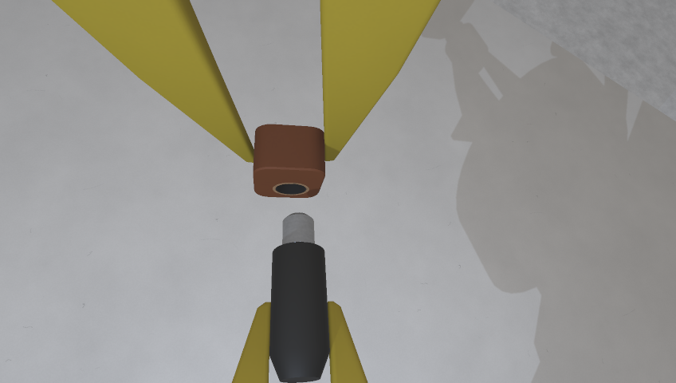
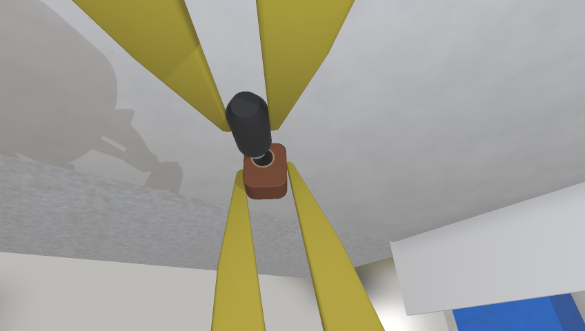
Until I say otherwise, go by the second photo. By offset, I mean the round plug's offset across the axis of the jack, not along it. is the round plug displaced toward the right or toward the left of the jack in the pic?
toward the left
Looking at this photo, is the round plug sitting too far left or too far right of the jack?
It's sitting too far left.
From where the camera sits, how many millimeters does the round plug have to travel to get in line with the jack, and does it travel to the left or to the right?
3.0 mm, to the right
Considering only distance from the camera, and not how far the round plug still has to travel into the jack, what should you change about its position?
Move it farther from the camera
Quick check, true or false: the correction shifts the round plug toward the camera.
False
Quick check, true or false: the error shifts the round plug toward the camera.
True
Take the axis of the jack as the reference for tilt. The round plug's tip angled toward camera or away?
away
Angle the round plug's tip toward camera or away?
toward
